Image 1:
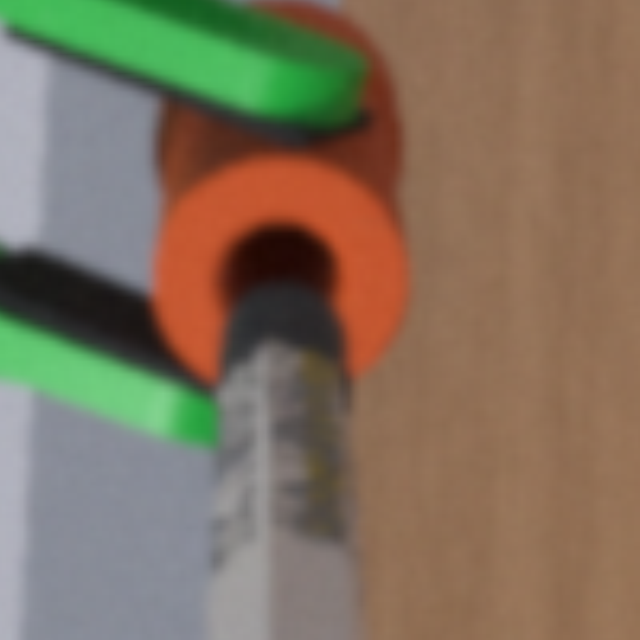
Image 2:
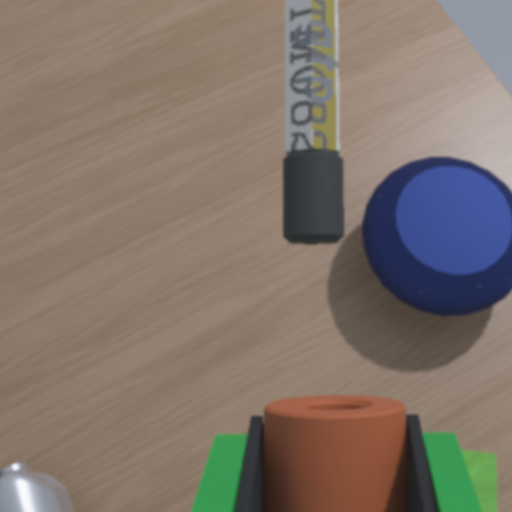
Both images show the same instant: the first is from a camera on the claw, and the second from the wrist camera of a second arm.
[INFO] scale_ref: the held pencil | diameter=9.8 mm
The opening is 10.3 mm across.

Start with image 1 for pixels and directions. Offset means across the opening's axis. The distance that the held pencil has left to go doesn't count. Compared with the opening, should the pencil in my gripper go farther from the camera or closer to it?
It should go farther from the camera.
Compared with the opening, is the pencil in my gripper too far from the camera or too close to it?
It's too close to the camera.
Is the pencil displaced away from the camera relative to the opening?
No
